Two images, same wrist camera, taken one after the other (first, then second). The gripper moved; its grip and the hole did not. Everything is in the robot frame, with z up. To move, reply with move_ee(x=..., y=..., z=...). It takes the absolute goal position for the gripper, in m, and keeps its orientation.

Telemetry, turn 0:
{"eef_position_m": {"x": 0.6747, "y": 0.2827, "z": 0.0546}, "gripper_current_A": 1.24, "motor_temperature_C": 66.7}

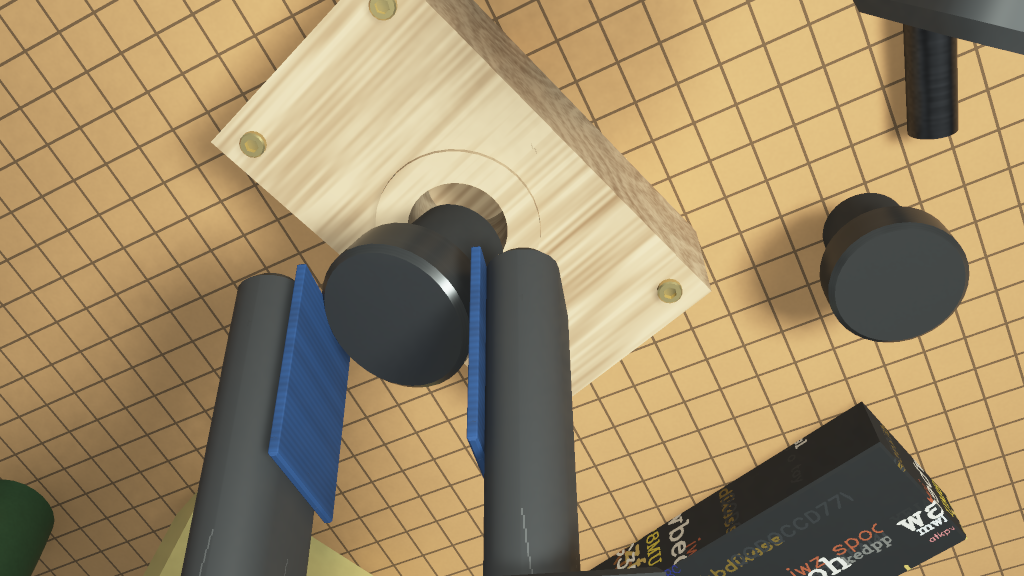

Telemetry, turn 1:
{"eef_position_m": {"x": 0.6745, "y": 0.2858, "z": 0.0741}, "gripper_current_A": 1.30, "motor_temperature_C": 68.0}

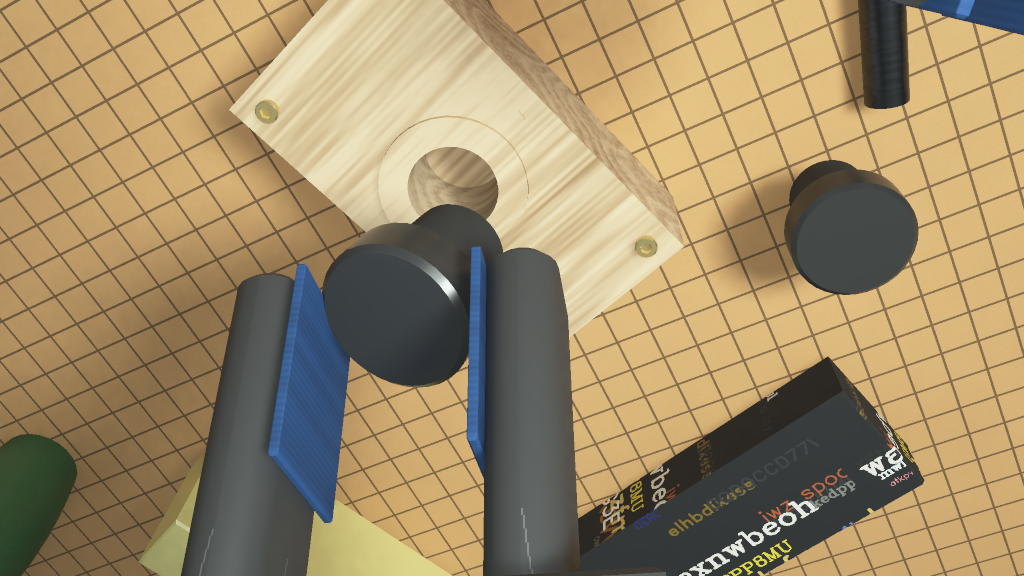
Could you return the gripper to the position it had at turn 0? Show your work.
Now at {"x": 0.6745, "y": 0.2858, "z": 0.0741}
Move by {"x": 0.0002, "y": -0.0031, "z": -0.0195}
x: 0.6745 + 0.0002 = 0.6747
y: 0.2858 - 0.0031 = 0.2827
z: 0.0741 - 0.0195 = 0.0546
Answer: move_ee(x=0.6747, y=0.2827, z=0.0546)

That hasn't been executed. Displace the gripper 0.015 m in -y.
move_ee(x=0.6745, y=0.2708, z=0.0741)

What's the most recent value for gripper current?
1.30 A
